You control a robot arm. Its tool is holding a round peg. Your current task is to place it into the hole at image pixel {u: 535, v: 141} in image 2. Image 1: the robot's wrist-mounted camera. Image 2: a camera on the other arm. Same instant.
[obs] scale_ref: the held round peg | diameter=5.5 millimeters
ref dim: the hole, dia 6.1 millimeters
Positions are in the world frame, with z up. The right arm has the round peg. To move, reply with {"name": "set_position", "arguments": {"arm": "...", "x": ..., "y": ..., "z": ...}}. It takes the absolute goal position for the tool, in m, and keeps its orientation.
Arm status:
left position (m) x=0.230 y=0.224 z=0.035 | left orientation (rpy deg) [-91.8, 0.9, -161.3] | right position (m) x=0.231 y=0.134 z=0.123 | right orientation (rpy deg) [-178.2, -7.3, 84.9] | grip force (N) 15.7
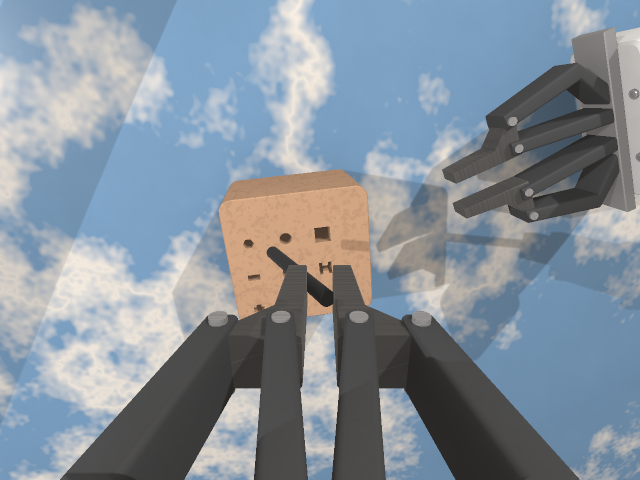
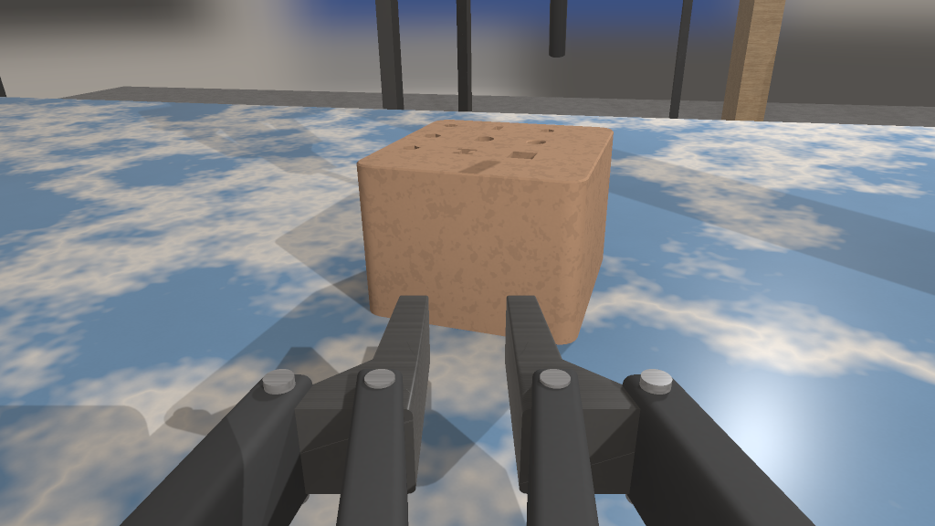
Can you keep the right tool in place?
{"name": "set_position", "arguments": {"arm": "right", "x": 0.231, "y": 0.134, "z": 0.123}}
